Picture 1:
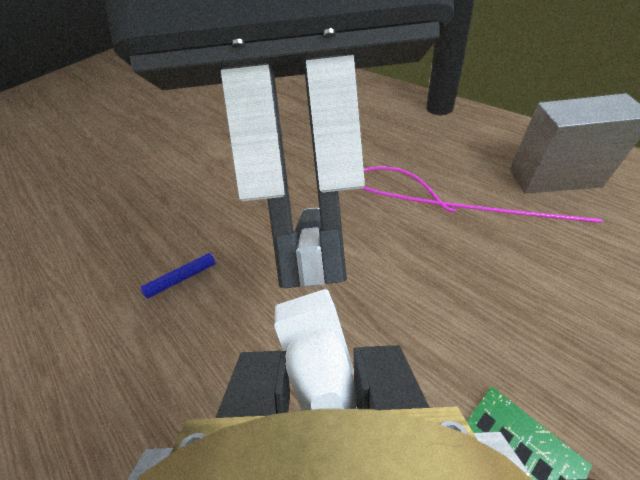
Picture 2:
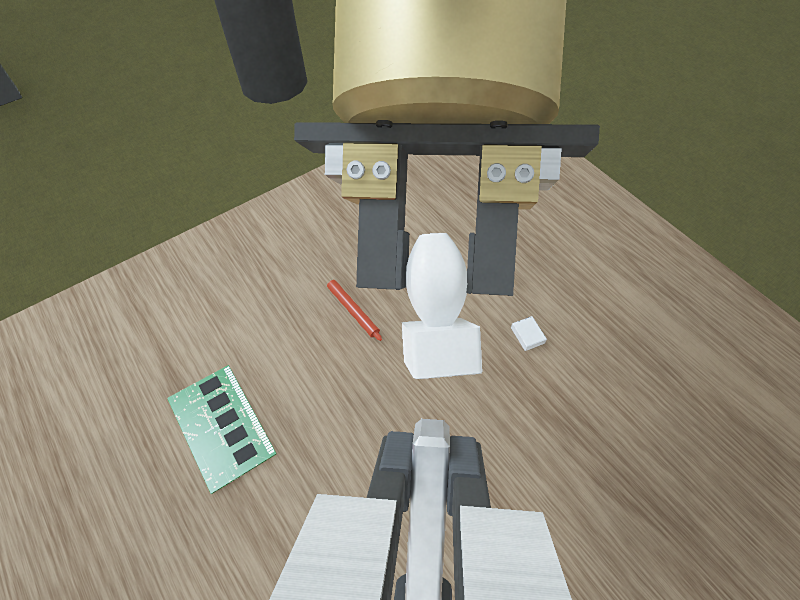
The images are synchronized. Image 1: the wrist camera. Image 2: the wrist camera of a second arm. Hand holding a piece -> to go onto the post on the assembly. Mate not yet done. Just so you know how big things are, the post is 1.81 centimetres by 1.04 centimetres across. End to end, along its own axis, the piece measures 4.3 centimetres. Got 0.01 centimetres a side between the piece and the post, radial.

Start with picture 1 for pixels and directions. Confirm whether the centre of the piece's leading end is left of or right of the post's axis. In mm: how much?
right, 1.3 mm

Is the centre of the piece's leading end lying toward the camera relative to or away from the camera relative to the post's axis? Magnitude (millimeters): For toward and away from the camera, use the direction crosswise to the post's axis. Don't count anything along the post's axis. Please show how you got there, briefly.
Picture 1: leading end at (311, 329), post at (310, 269)
Picture 2: leading end at (440, 367), post at (432, 427)
Let g be the gap along the axis, d the offset away from picture 1's camera, and s the offset to the right in picture 1
s ≈ 1.3 mm
In picture 1 it looks 23.3 mm out along the axis: 0.28 g + 0.96 d - 0.02 s = 23.3
In picture 2 it looks 19.3 mm out along the axis: 0.94 g + 0.35 d + 0.05 s = 19.3
Solving: g = 12.8 mm, d = 20.6 mm
So: away, 20.6 mm

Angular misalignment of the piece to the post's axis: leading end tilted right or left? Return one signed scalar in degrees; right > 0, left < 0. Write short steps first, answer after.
Leading end at (311, 329)
30 mm back along its center line: (322, 379)
If it were straight, that would be at (310, 377)
The difference has a component of 11.7 px right
At about 3.38 px/mm, that's 11.7 / 3.38 = 3.5 mm
Its rear end leans asin(3.5 / 30) = 7° that way, so its leading end points left
So: -7

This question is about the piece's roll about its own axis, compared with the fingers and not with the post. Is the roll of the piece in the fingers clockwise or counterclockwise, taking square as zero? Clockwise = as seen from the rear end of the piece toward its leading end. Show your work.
Across its leading end, its midline runs from (285, 338) to (337, 320)
Square in the fingers, that would run from (284, 332) to (338, 326)
So it's rolled about 14° counterclockwise
So: counterclockwise

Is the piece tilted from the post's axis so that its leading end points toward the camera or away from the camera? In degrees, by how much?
toward, 1°

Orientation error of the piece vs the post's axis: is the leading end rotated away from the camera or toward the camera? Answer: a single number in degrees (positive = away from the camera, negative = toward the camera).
-1

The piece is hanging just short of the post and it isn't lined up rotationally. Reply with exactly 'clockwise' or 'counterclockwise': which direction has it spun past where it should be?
counterclockwise

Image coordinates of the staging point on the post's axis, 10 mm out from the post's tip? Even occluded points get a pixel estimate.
(310, 276)

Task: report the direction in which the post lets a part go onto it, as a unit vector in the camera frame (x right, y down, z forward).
[-0.01, -0.19, 0.98]

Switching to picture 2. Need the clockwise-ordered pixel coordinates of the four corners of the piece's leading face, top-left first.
(403, 361), (462, 357), (483, 373), (413, 379)

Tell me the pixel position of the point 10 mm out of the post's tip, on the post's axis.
(433, 394)

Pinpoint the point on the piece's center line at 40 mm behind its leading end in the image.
(433, 244)

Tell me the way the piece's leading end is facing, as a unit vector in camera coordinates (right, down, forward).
[0.06, 1.00, 0.07]

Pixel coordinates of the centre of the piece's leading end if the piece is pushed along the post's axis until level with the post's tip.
(438, 405)

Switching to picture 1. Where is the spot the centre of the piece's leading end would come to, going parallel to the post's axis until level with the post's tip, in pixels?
(311, 315)

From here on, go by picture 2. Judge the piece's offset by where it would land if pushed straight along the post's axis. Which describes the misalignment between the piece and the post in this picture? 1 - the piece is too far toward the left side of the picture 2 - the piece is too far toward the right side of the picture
2

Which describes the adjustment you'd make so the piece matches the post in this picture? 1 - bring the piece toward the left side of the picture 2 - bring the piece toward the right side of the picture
1
